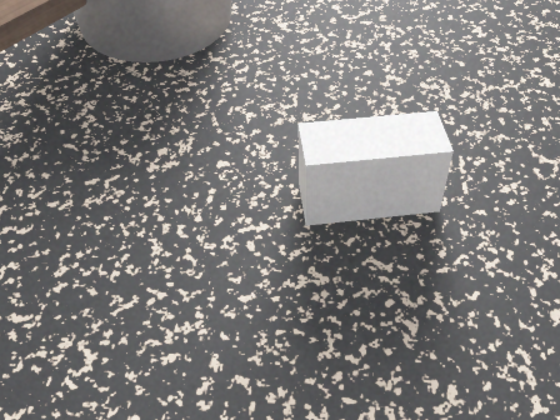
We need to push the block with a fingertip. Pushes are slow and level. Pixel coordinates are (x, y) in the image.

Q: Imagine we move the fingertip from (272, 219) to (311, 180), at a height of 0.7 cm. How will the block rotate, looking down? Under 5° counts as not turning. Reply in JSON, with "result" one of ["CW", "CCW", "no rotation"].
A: {"result": "CW"}
